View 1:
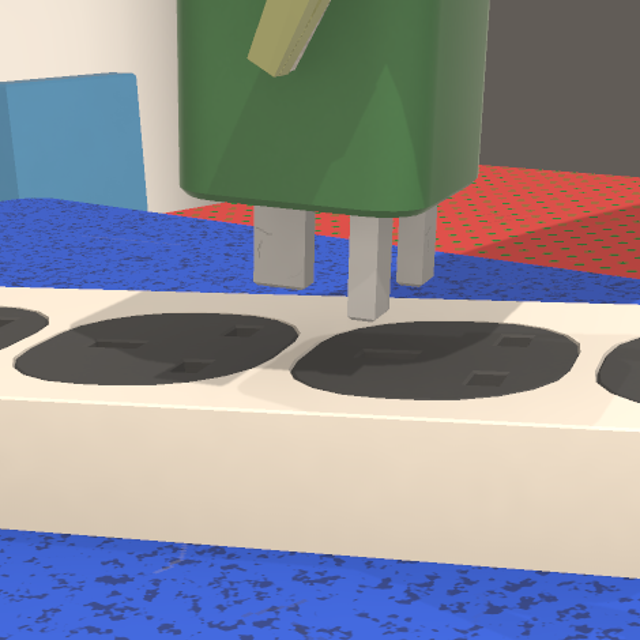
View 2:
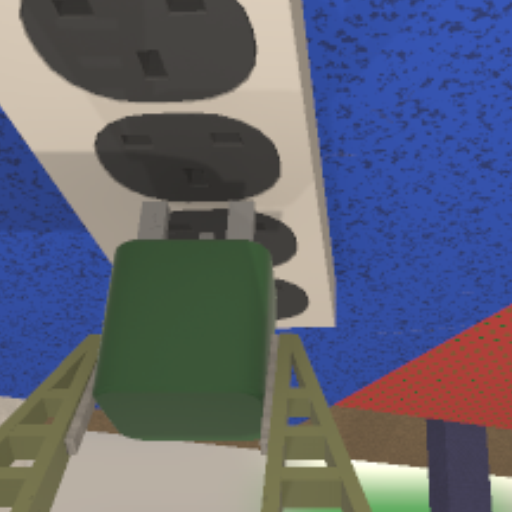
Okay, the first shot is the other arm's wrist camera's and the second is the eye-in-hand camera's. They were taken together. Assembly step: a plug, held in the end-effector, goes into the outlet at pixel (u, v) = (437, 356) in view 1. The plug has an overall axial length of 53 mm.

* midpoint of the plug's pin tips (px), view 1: (331, 291)
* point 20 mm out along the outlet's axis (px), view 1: (435, 219)
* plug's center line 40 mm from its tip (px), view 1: (338, 1)
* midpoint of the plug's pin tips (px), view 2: (204, 224)
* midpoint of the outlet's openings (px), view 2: (189, 162)
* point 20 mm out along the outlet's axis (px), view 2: (182, 231)
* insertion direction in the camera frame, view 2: [0.02, -0.90, 0.43]
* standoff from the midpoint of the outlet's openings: 9.6 mm
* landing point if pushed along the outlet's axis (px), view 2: (207, 193)
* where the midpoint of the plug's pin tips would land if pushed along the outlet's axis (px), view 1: (333, 354)
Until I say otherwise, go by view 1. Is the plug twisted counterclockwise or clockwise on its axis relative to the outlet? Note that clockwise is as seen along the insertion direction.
clockwise
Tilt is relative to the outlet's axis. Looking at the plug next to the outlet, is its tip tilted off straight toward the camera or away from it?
Its tip is tilted off away from the camera.
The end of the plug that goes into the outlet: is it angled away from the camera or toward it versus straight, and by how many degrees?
Away from the camera, 2°
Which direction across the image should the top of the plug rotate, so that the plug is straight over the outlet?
Left
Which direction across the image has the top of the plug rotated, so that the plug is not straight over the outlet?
Right
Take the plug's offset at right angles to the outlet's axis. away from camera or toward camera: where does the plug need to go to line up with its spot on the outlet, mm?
toward camera, 2.6 mm
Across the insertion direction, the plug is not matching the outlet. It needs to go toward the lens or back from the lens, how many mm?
Toward the lens, 2.6 mm.
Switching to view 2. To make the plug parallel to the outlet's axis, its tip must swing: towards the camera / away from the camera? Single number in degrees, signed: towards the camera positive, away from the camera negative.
5
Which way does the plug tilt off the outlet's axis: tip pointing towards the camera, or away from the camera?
away
